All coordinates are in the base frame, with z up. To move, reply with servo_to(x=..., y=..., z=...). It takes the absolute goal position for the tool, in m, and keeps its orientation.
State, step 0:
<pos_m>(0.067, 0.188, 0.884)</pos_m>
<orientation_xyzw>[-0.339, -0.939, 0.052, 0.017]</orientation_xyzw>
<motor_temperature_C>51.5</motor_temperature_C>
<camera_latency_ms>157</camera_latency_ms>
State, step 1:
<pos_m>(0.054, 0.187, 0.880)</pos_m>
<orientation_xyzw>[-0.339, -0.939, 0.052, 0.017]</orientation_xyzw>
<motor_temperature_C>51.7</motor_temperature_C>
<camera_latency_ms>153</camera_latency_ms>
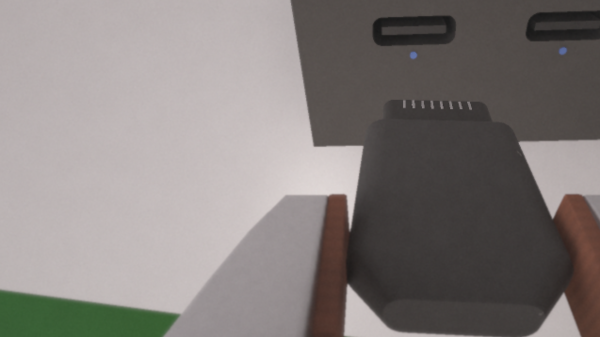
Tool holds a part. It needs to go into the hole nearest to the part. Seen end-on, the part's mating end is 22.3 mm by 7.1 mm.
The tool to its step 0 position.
servo_to(x=0.067, y=0.188, z=0.884)

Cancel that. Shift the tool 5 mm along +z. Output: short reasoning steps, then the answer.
Now at (0.054, 0.187, 0.880)
Move by (0.000, 0.000, 0.005)
x: 0.054 + 0.000 = 0.054
y: 0.187 + 0.000 = 0.187
z: 0.880 + 0.005 = 0.885
So: servo_to(x=0.054, y=0.187, z=0.885)
